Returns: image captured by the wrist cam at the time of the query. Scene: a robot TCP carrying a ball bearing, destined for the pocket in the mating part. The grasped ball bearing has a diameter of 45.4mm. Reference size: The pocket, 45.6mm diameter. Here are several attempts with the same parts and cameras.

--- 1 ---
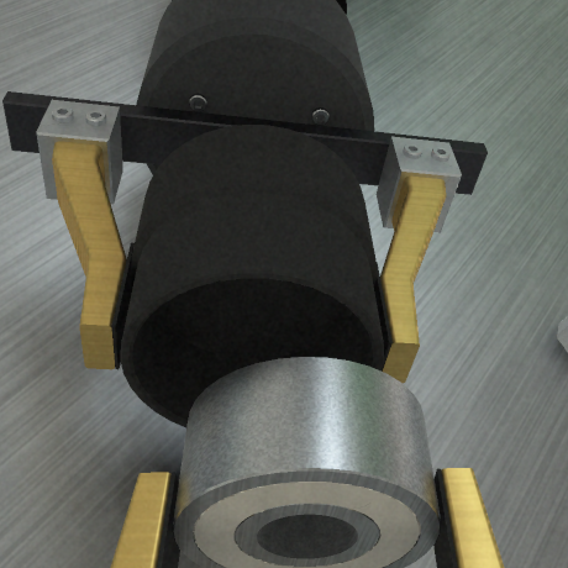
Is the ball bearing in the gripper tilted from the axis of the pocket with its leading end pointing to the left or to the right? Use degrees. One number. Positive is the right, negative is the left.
2
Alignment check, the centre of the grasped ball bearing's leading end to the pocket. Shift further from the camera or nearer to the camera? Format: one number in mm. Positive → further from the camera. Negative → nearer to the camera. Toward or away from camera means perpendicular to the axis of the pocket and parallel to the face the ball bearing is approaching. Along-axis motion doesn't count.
-10
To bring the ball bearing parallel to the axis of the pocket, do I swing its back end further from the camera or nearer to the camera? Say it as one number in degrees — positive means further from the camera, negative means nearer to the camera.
-1
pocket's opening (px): (254, 367)
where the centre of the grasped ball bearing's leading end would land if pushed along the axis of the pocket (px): (304, 396)
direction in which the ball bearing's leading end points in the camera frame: [-0.02, -0.70, 0.72]

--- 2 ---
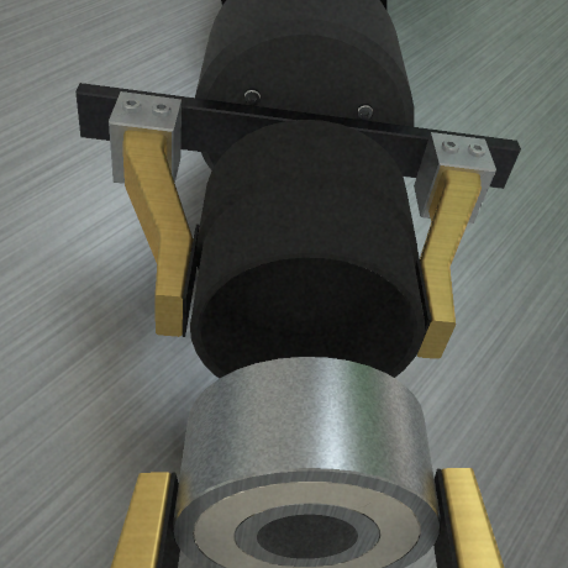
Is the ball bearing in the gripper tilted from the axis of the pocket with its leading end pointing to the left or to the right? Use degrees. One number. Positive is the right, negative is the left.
0
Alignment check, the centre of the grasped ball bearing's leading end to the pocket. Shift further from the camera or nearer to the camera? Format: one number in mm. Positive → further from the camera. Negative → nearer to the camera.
-3
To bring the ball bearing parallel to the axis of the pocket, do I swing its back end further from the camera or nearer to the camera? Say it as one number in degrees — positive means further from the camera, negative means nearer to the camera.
0
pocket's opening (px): (307, 338)
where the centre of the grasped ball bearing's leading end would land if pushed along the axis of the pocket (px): (305, 346)
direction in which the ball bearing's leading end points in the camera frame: [-0.02, -0.70, 0.72]

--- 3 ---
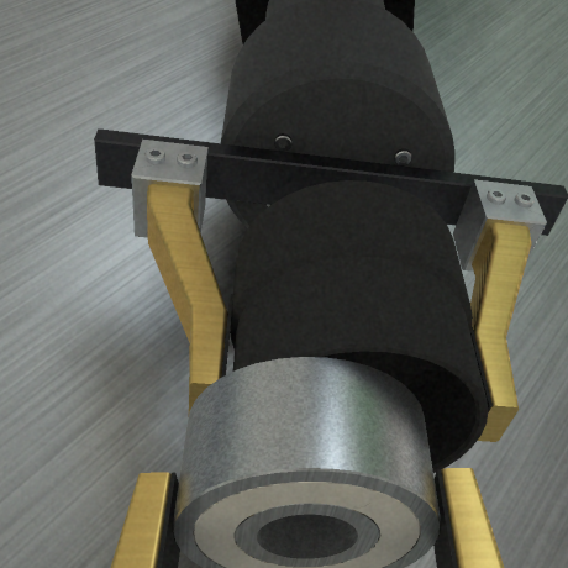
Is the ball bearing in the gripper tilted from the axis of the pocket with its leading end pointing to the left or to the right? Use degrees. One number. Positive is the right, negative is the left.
0
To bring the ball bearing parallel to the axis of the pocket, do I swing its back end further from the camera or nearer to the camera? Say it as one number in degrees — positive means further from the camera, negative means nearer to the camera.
0
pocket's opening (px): (358, 428)
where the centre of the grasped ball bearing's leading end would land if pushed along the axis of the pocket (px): (306, 430)
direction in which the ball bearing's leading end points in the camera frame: [-0.02, -0.70, 0.72]

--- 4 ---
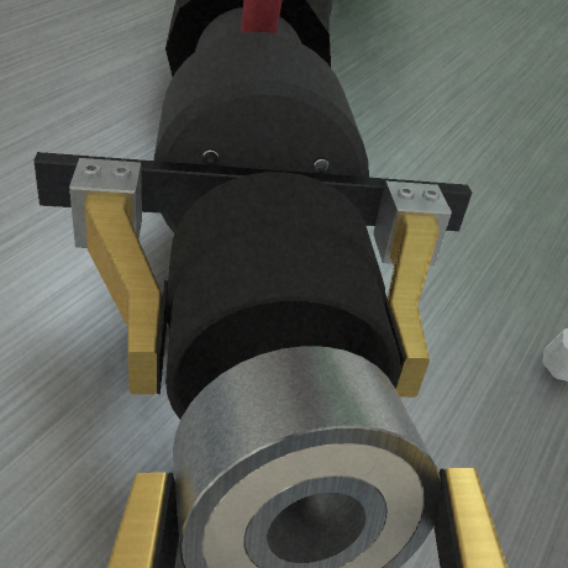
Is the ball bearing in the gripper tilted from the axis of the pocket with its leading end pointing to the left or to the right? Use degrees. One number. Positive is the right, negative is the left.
-8
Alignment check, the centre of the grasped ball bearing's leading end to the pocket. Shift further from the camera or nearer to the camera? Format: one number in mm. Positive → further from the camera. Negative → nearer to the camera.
0
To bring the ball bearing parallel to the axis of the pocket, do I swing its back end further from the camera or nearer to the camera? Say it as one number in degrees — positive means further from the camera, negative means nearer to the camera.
7
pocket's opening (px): (285, 384)
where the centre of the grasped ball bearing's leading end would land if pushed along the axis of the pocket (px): (285, 384)
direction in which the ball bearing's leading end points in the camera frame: [-0.24, -0.50, 0.83]

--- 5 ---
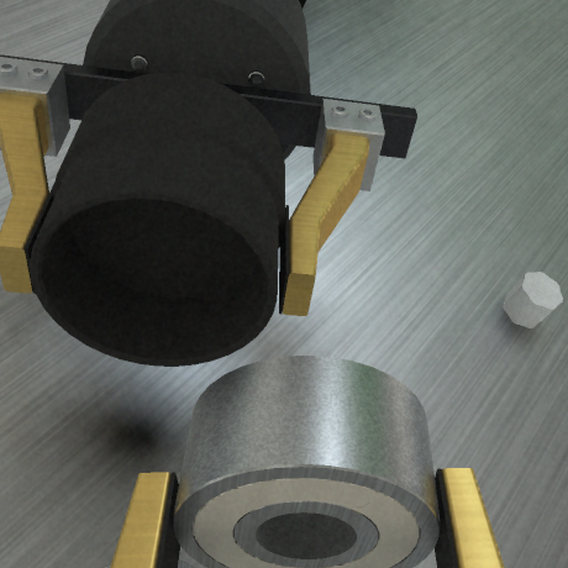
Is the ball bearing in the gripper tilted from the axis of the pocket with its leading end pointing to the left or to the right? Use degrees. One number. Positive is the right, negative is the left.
3
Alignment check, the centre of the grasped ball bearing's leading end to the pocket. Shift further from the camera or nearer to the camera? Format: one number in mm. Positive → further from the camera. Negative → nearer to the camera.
-10
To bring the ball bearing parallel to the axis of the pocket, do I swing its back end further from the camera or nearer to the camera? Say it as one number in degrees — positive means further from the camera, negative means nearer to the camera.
-1
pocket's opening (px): (156, 290)
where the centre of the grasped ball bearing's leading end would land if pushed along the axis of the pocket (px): (306, 332)
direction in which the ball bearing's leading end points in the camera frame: [0.02, -0.68, 0.73]

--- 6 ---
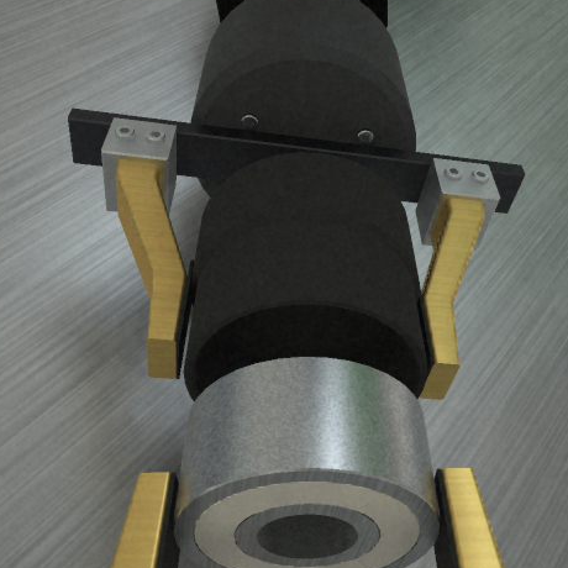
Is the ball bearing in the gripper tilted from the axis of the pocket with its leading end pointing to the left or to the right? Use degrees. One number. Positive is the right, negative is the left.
0
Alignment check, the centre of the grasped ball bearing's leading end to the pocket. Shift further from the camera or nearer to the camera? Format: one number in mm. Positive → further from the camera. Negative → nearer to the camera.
0
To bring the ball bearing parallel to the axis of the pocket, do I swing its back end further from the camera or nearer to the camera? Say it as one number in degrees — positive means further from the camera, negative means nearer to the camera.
0
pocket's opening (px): (306, 382)
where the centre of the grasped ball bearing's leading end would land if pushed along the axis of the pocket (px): (306, 382)
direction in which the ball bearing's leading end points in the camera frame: [-0.02, -0.70, 0.72]

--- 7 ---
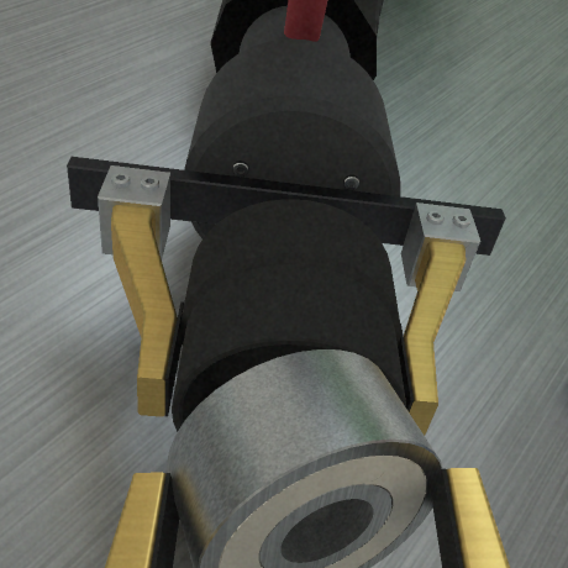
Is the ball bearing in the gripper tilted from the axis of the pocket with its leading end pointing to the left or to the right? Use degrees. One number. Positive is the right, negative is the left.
-22
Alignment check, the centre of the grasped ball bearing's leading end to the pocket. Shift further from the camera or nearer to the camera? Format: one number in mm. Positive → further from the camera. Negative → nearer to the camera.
8
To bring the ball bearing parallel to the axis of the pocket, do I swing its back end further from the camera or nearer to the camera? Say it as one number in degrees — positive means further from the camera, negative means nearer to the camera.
2
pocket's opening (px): (289, 420)
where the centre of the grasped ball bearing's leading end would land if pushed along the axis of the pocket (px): (285, 394)
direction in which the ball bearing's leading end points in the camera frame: [-0.39, -0.59, 0.70]

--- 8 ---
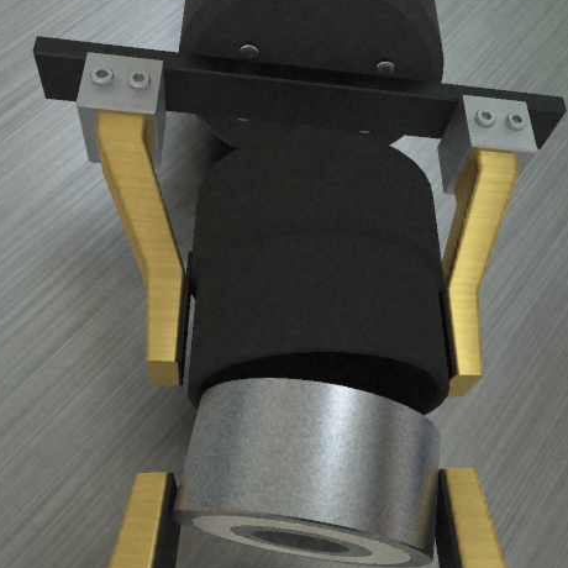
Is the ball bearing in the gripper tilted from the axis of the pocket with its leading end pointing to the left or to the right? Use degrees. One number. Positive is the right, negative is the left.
10
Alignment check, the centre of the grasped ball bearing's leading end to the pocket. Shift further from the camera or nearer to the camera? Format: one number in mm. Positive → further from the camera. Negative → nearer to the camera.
0
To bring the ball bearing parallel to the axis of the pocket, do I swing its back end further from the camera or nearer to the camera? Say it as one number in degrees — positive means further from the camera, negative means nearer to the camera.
0
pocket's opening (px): (318, 399)
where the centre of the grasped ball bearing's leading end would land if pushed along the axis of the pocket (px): (318, 399)
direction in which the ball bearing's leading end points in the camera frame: [0.15, -0.86, 0.49]
